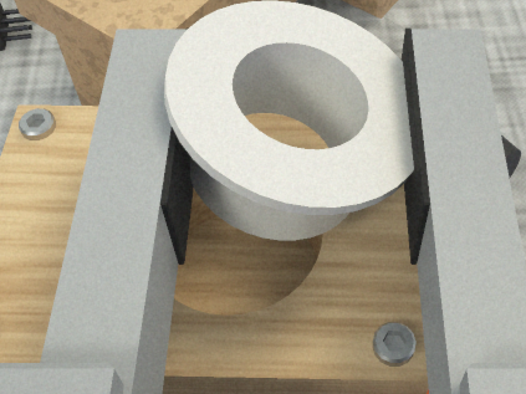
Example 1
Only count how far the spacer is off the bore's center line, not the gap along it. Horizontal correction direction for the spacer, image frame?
left
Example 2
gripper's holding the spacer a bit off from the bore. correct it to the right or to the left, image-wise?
to the left
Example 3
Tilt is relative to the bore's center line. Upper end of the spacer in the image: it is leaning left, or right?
right
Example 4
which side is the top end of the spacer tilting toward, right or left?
right
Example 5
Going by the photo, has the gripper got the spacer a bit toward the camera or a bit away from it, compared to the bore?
A bit away from the camera, 6.7 mm.
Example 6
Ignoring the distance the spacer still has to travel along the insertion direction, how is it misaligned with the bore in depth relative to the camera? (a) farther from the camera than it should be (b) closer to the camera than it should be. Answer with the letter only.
a
